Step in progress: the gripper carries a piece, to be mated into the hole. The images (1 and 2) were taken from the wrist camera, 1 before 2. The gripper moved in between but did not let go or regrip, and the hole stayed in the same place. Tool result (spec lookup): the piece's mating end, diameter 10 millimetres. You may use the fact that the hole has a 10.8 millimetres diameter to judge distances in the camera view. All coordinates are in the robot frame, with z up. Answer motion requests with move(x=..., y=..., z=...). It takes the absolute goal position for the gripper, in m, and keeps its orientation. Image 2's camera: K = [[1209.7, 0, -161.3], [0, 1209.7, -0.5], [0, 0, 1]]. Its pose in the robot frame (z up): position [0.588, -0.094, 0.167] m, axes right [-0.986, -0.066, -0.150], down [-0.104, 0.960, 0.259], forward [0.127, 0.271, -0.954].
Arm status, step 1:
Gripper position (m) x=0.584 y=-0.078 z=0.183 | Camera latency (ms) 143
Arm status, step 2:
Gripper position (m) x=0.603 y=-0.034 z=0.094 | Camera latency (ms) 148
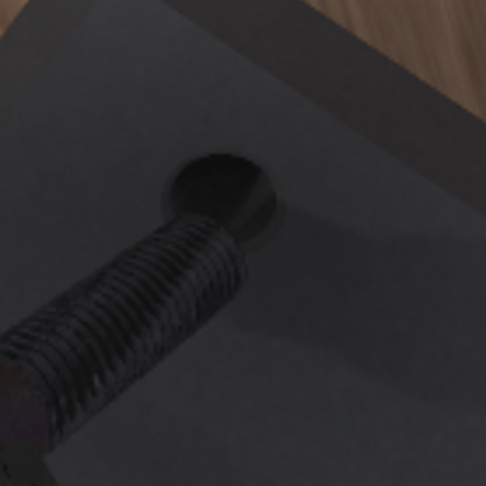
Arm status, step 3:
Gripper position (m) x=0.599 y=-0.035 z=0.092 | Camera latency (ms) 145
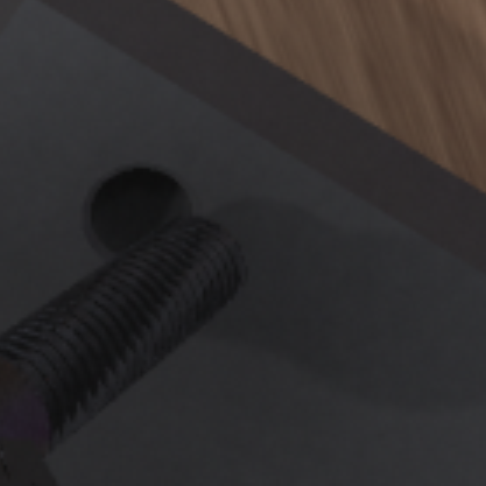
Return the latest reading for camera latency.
145 ms

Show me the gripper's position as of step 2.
x=0.603 y=-0.034 z=0.094

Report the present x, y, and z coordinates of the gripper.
x=0.599 y=-0.035 z=0.092

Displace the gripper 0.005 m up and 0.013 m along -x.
move(x=0.586, y=-0.035, z=0.097)
